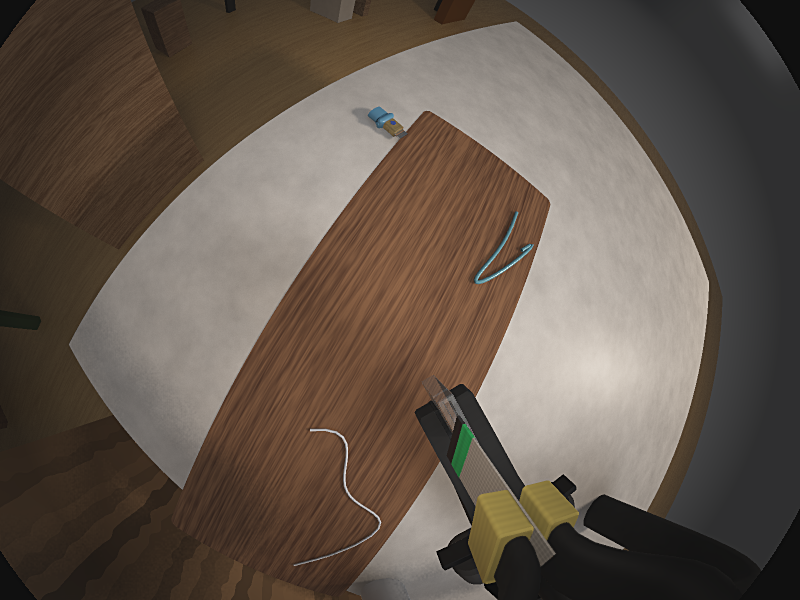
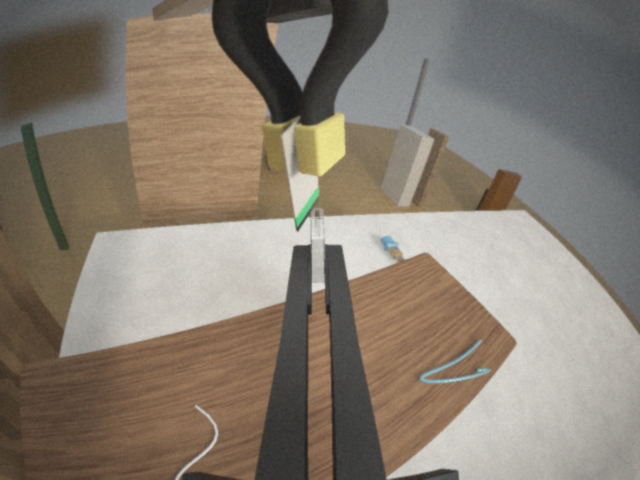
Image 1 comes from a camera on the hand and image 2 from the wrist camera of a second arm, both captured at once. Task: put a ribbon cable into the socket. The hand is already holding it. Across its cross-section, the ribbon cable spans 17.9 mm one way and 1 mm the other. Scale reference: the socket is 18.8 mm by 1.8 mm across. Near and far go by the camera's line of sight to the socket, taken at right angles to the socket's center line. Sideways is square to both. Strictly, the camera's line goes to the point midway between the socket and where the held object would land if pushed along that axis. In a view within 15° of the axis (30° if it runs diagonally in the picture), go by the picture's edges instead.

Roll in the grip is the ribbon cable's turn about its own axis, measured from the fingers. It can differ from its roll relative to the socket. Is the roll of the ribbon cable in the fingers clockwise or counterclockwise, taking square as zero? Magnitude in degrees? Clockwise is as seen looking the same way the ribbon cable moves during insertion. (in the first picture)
Clockwise, 2°
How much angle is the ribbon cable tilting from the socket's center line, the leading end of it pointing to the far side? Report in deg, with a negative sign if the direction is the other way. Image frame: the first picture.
-21
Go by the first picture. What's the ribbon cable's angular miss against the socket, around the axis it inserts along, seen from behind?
29 degrees clockwise
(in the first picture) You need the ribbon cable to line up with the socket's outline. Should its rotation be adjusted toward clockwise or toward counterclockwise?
It should be adjusted toward counterclockwise.
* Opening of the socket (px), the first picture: (459, 425)
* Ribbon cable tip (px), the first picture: (452, 436)
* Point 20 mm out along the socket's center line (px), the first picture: (482, 453)
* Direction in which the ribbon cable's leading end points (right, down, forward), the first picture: [-0.24, -0.31, 0.92]
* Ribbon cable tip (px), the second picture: (307, 215)
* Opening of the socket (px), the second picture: (317, 222)
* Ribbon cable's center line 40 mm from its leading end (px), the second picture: (301, 142)
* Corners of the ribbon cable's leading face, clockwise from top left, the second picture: (316, 199), (318, 200), (298, 232), (296, 231)
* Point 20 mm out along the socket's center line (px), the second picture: (316, 180)
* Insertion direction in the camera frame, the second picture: [0.02, 0.77, 0.64]
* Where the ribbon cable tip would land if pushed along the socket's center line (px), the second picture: (308, 222)
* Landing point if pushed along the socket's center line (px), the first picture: (449, 431)
